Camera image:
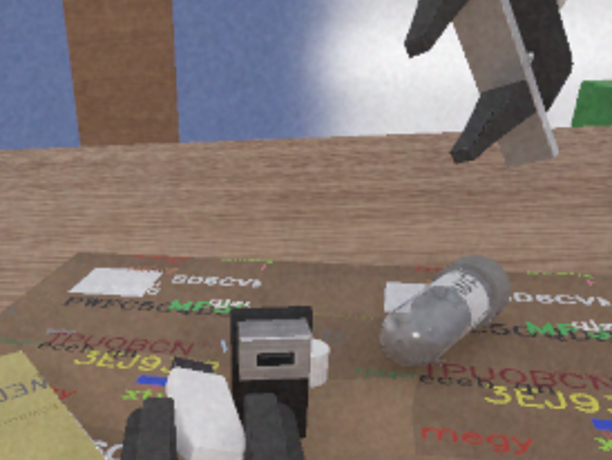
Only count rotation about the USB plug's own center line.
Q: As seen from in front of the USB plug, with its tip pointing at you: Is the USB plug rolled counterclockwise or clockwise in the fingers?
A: Counterclockwise

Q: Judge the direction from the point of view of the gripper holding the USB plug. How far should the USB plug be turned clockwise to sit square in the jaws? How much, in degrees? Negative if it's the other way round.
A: -18

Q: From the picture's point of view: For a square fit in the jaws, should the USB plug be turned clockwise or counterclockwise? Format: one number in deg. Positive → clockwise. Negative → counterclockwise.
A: -18

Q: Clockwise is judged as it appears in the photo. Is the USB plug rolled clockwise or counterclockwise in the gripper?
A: Clockwise
